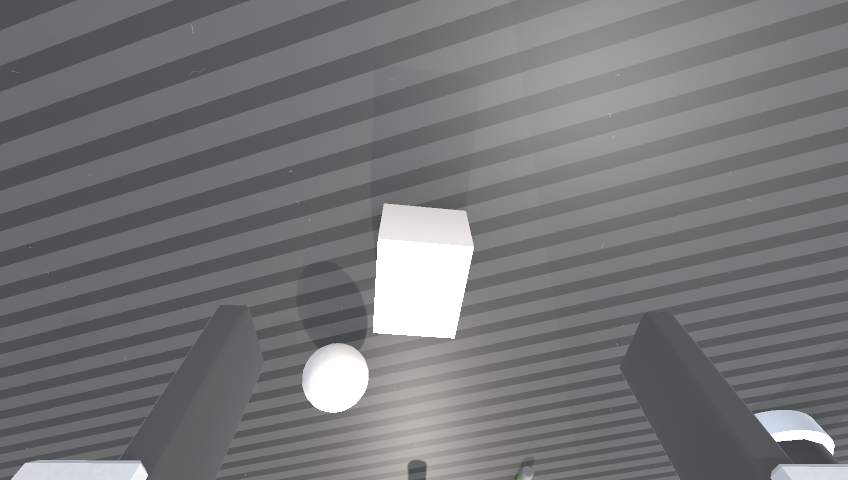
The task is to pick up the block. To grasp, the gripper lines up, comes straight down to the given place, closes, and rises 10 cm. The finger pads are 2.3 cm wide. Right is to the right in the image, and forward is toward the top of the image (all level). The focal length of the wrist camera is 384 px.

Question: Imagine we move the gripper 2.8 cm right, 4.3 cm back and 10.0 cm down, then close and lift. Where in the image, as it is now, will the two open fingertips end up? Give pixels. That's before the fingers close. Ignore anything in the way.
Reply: (390, 256) and (573, 259)

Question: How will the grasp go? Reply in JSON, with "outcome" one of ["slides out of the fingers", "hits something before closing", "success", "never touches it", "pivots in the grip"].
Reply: {"outcome": "hits something before closing"}
